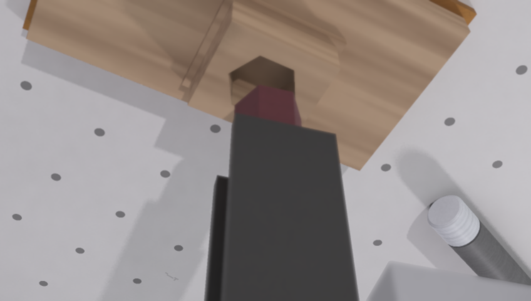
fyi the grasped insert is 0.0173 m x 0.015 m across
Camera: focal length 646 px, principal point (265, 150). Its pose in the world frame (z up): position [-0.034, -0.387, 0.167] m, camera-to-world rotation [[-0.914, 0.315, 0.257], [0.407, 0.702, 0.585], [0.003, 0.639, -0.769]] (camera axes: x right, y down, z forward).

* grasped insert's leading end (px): (268, 112)
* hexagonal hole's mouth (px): (262, 87)
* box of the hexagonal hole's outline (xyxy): [228, 57, 295, 116]
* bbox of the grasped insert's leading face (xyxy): [235, 85, 300, 137]
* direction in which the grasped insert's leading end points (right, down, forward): [0.00, -0.64, 0.77]
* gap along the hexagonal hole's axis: 11.3 mm
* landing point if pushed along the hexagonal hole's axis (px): (267, 86)
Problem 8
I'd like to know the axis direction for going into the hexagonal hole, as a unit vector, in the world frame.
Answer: [0.00, 0.00, -1.00]
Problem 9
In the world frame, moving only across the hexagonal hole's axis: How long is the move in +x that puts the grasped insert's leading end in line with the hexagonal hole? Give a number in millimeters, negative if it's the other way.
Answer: 1.5
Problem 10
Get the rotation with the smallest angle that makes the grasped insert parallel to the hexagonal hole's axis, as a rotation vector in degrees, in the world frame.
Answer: [0, 0, 0]
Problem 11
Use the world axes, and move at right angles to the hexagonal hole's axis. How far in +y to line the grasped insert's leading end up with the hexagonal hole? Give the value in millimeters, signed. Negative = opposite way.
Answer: -0.3
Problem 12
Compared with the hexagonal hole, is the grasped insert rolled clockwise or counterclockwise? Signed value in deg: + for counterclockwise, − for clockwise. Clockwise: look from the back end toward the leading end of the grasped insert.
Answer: 12
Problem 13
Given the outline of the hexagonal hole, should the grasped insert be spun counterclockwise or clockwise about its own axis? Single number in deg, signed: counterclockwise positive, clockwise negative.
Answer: -12
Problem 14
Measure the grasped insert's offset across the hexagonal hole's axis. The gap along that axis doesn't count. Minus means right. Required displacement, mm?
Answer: 1.5 mm
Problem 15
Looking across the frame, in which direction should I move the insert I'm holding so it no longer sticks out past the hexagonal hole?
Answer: To the left.
